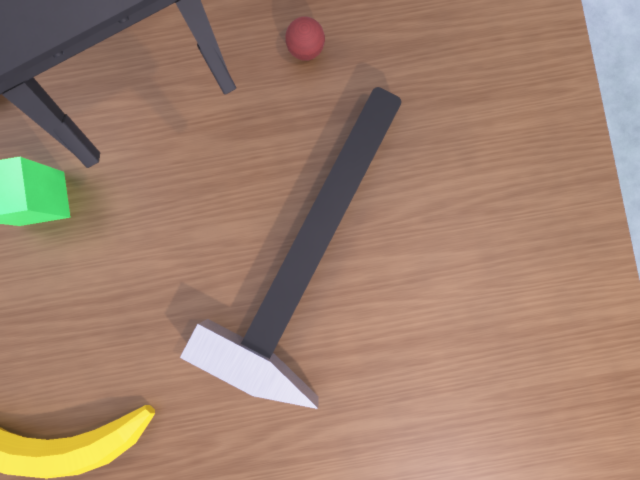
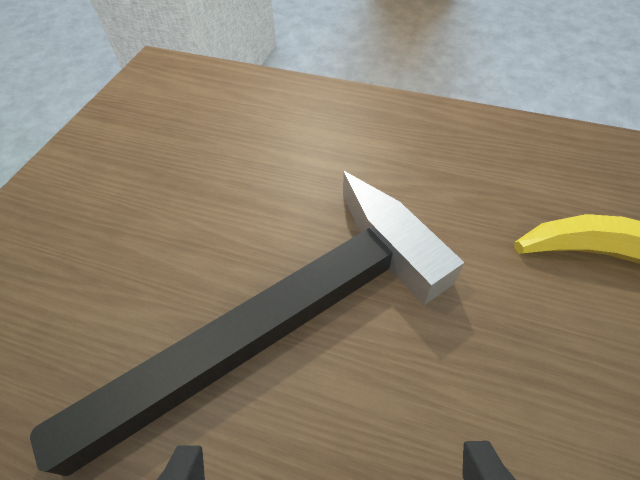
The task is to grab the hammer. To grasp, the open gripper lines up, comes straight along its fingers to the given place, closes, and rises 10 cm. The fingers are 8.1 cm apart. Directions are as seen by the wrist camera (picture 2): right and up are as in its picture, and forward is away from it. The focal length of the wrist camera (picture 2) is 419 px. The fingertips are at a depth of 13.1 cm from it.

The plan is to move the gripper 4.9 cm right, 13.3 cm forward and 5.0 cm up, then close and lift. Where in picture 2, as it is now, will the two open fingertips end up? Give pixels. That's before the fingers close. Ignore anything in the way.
[340, 272] and [468, 269]

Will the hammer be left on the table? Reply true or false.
true

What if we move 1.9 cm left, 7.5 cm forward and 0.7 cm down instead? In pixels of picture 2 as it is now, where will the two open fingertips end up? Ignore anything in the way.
[207, 396] and [371, 393]

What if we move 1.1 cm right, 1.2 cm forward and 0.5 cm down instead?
[244, 457] and [481, 453]
